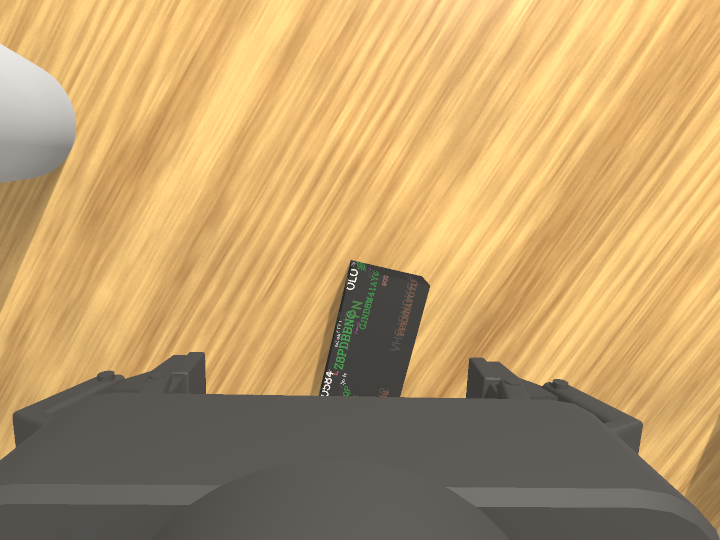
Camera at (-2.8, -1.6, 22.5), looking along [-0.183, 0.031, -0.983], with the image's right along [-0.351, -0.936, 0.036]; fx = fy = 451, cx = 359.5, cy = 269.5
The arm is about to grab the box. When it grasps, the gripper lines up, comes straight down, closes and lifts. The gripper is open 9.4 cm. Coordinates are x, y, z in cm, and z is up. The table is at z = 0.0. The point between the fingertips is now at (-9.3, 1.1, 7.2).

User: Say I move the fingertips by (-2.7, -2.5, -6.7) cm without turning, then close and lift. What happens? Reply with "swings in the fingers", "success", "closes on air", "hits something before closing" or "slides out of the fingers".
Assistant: success

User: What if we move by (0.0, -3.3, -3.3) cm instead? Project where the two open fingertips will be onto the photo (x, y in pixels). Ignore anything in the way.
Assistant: (300, 322) and (517, 327)

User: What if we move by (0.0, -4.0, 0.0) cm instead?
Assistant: (310, 343) and (570, 349)
